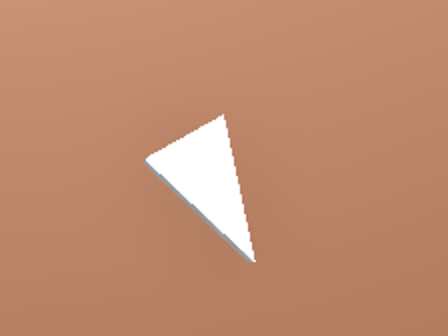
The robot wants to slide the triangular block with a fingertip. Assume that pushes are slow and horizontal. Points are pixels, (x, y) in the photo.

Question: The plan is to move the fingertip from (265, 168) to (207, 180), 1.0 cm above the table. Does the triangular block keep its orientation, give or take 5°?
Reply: Yes.
